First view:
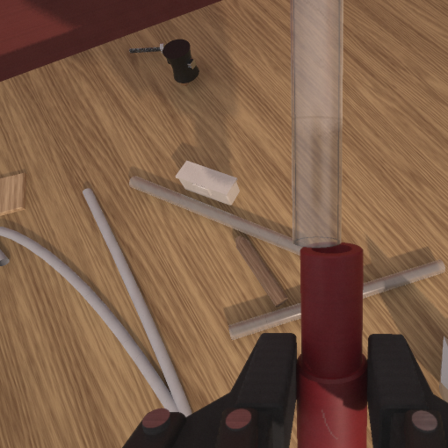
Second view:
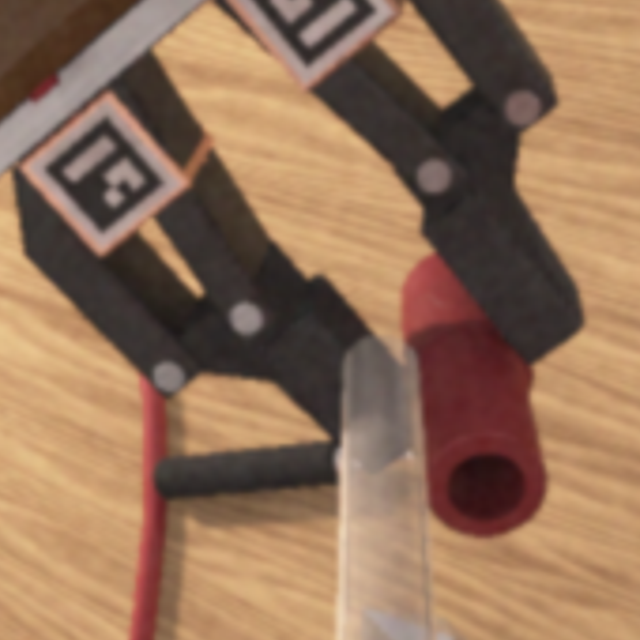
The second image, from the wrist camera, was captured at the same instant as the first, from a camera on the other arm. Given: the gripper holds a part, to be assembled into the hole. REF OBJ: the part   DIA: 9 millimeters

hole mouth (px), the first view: (331, 248)
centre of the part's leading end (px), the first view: (317, 241)
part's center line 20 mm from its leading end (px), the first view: (317, 132)
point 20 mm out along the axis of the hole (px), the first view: (331, 171)
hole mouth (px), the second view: (486, 487)
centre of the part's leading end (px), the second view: (381, 368)
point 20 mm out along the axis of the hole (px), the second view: (499, 573)
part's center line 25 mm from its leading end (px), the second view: (383, 473)
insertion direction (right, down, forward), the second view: [-0.01, -0.48, 0.88]
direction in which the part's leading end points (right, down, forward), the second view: [-0.01, -0.48, 0.88]
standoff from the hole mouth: 7.4 mm
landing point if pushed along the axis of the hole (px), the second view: (380, 341)
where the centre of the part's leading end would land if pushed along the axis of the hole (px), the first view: (317, 280)
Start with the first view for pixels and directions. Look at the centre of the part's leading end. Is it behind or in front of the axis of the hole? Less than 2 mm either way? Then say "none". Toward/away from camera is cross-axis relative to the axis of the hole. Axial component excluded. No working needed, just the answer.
in front
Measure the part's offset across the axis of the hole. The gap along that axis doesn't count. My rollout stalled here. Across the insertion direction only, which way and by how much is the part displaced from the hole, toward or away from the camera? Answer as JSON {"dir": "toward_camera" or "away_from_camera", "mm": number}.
{"dir": "toward_camera", "mm": 25.6}
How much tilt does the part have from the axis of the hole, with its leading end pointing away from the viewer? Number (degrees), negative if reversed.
0
